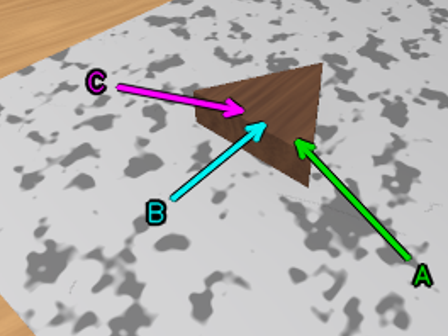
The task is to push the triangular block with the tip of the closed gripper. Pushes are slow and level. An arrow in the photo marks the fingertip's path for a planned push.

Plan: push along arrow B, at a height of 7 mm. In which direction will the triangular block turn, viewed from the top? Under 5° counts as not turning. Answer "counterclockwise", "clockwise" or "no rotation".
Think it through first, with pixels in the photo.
The push goes from [173, 198] to [262, 125].
In the photo, it goes mostly right.
The center of mass is at [275, 115].
The push's line passes through the center of mass.
Pushing right, through the center of mass, slides it with almost no turn.
Answer: no rotation
